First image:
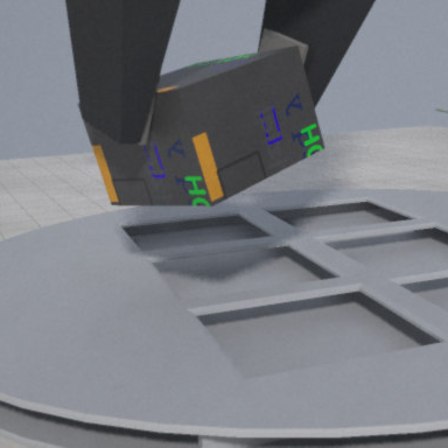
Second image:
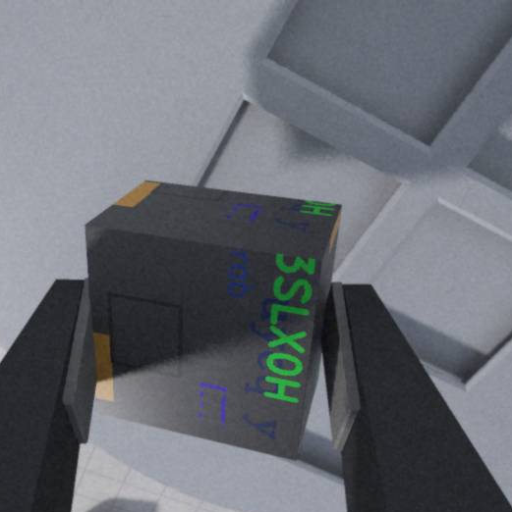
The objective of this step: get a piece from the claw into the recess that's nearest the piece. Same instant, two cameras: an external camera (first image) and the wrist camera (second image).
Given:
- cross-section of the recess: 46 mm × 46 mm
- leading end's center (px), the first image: [218, 176]
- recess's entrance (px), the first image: [241, 266]
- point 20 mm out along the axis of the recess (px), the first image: [239, 200]
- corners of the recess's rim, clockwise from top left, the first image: [149, 258], [287, 241], [343, 275], [183, 298]
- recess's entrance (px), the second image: [278, 216]
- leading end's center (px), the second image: [234, 281]
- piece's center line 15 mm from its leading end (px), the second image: [216, 311]
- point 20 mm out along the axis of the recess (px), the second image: [279, 253]
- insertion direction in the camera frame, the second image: [0.10, -0.54, 0.84]
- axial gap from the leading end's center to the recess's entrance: 28.8 mm
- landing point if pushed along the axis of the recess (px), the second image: [239, 224]
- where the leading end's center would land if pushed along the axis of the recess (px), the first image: [223, 275]
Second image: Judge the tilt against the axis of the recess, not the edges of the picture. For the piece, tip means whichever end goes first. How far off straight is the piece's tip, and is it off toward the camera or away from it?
7°, away from the camera
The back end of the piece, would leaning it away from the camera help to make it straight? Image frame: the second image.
Yes
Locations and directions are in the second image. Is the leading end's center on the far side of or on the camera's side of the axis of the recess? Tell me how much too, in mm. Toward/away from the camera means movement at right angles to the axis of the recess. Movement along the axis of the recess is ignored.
2.9 mm to the far side
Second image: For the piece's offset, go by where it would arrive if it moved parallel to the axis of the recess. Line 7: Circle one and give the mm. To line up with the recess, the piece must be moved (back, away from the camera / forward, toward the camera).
Forward, toward the camera, 2.9 mm
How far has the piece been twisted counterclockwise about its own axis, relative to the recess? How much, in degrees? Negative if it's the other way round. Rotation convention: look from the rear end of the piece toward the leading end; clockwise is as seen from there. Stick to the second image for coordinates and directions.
26
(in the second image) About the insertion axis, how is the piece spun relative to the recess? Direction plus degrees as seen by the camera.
CCW 26°
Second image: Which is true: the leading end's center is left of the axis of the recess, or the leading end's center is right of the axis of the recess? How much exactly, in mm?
10.3 mm left
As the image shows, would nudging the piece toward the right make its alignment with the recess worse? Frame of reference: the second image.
No
